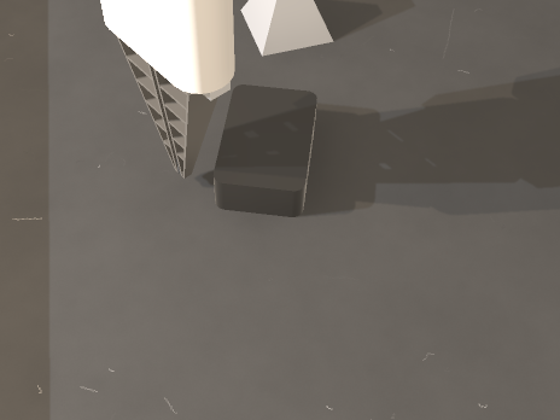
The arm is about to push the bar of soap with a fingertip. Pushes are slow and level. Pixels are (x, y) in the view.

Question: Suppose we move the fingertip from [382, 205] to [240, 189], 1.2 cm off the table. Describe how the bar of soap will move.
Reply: It slides, and turns clockwise by about 40° (seen from above).
